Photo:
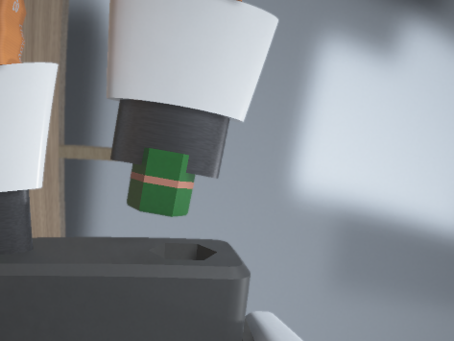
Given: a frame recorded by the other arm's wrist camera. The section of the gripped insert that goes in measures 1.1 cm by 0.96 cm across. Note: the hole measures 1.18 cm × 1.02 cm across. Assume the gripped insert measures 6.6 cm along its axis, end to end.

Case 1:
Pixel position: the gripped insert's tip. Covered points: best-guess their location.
(156, 210)
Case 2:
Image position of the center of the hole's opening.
(183, 250)
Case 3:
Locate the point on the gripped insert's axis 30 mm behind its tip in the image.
(186, 46)
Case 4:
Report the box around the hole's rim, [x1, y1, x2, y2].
[150, 242, 215, 260]
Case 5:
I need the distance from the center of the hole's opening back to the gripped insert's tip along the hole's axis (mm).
6 mm
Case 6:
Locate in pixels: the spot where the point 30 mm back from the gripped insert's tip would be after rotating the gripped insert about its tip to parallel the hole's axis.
(160, 43)
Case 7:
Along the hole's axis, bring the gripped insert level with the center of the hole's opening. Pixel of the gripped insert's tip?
(155, 243)
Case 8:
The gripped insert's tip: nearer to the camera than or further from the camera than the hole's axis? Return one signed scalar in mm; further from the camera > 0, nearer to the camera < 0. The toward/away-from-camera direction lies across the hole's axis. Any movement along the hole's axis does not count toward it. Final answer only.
5
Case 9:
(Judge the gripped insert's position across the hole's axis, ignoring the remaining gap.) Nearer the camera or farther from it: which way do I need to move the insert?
Nearer the camera.
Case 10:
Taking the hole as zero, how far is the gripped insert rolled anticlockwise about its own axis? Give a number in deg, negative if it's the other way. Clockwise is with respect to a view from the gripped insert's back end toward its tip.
-3
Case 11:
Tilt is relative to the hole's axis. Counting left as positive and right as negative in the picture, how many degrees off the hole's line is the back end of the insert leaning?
-9°
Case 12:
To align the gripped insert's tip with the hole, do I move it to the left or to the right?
Right
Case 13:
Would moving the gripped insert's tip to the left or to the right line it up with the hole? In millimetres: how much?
Right, 5 mm
